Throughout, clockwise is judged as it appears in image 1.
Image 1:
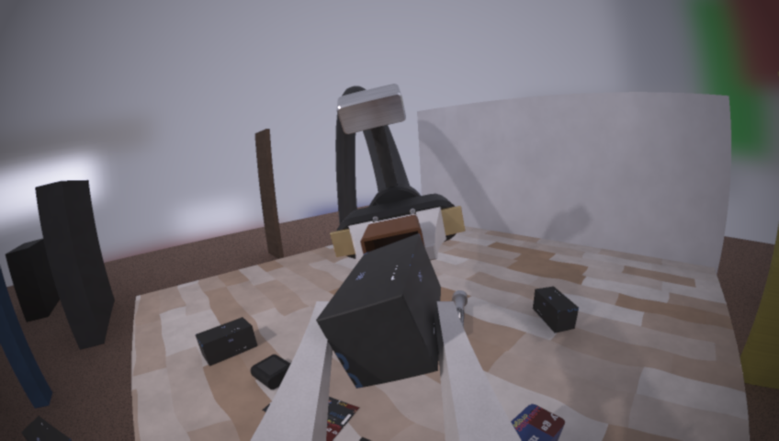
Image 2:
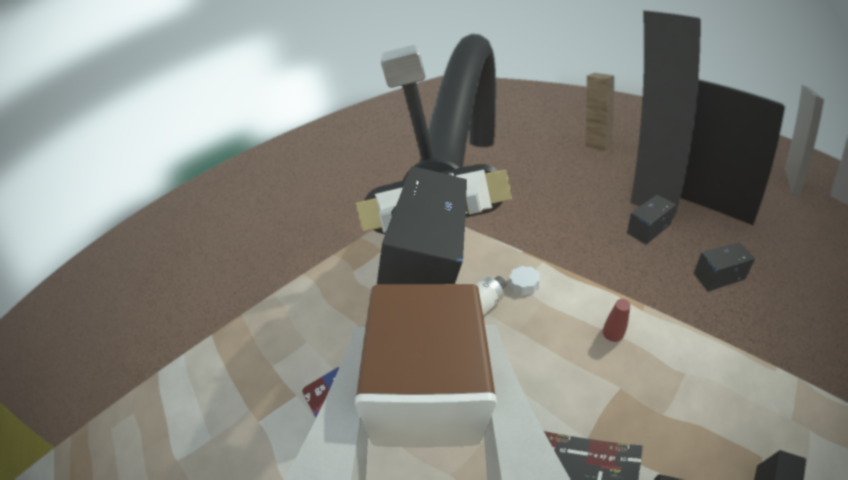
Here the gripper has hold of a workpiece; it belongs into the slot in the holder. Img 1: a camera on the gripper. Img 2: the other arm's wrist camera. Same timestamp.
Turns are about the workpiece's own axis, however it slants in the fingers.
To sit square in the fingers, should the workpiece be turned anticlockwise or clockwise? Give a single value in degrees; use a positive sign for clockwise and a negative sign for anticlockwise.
24

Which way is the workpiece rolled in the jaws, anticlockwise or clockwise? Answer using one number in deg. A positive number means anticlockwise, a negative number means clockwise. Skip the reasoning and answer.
24
